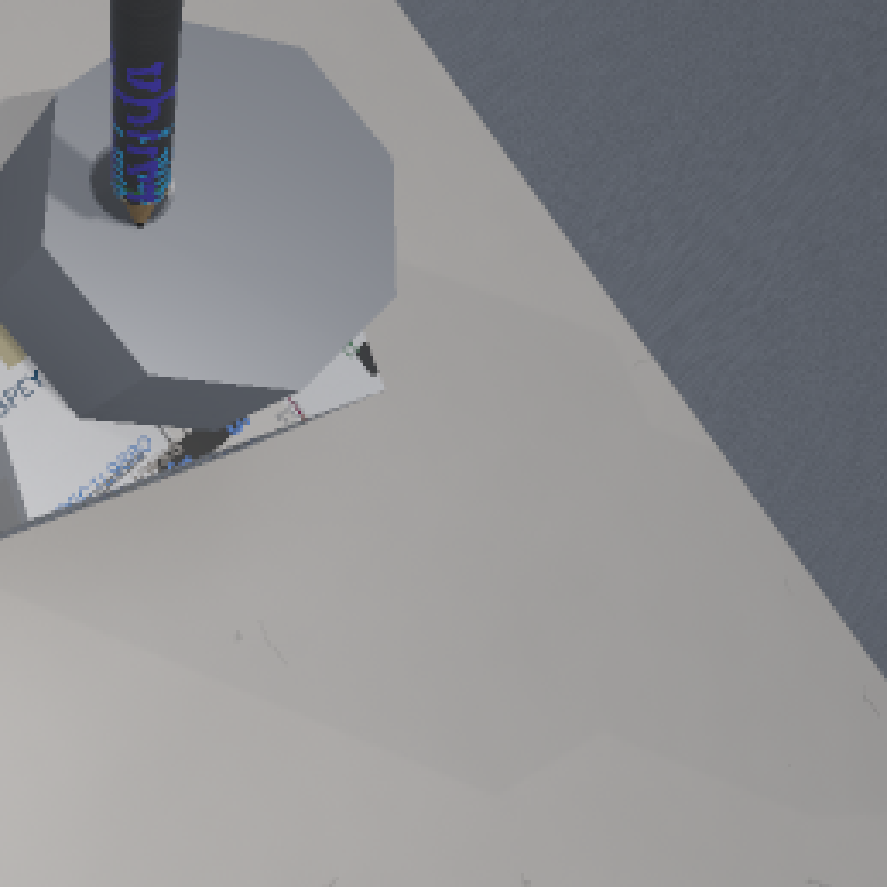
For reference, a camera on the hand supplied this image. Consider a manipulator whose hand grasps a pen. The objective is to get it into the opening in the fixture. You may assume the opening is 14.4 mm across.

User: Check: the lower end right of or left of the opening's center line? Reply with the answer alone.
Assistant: Right

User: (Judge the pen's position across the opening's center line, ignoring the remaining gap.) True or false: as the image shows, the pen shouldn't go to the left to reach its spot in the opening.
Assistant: False

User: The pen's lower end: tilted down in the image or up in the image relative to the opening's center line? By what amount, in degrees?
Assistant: 6.7° down

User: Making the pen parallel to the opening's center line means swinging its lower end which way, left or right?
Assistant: Left

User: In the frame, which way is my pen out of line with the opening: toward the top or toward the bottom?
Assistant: bottom

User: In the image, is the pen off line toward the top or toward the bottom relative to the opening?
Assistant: Toward the bottom

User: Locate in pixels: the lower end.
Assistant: (139,226)

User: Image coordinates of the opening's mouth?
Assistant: (132,182)

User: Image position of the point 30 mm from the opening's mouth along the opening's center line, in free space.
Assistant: (193,122)

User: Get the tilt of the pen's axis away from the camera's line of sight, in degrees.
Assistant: 26.1

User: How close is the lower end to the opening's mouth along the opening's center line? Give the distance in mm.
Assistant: 0.3 mm

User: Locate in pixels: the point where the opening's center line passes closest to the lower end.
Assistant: (133,182)

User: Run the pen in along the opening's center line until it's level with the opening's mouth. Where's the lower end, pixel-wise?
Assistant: (139,227)

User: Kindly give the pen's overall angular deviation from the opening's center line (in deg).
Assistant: 20.0
